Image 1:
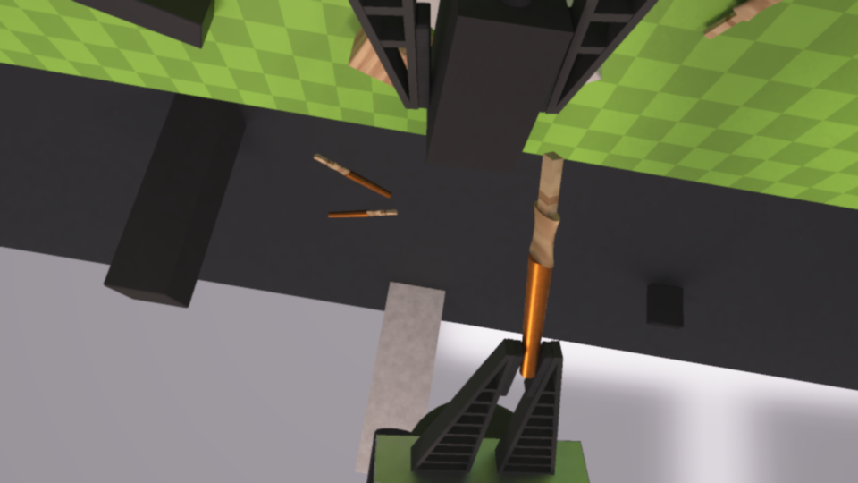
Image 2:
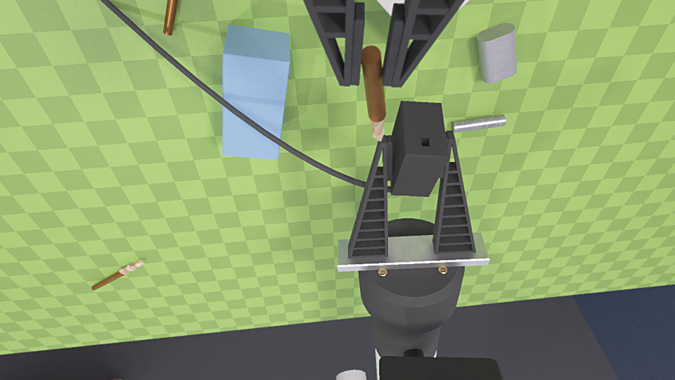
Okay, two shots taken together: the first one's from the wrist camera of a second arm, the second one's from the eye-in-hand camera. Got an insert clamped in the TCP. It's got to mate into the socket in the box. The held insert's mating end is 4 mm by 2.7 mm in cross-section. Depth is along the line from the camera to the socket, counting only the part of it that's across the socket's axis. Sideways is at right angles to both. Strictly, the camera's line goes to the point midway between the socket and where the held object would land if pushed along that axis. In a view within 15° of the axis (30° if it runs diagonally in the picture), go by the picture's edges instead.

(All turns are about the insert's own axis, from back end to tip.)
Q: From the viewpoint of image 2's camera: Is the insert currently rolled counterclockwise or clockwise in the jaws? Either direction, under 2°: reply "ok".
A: Clockwise

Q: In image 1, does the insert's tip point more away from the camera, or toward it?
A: Toward
